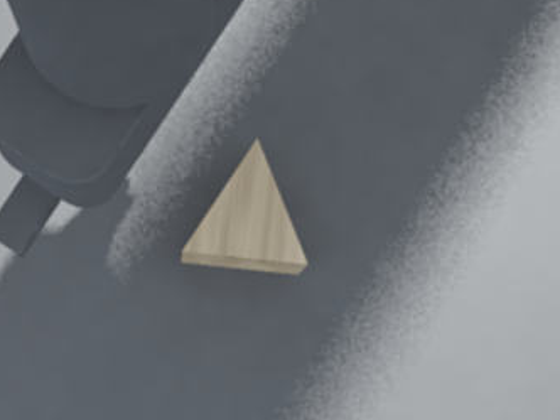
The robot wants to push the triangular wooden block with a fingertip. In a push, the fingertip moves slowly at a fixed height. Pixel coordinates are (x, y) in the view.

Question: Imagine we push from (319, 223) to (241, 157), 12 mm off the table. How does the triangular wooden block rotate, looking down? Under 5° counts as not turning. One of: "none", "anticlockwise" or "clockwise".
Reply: anticlockwise
